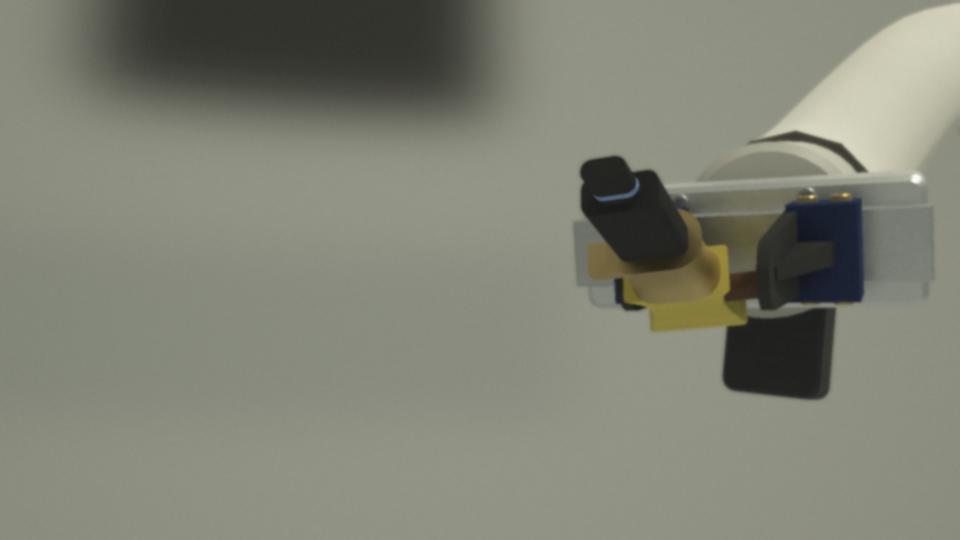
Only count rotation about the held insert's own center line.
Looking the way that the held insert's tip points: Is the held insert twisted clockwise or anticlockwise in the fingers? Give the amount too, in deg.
6° clockwise
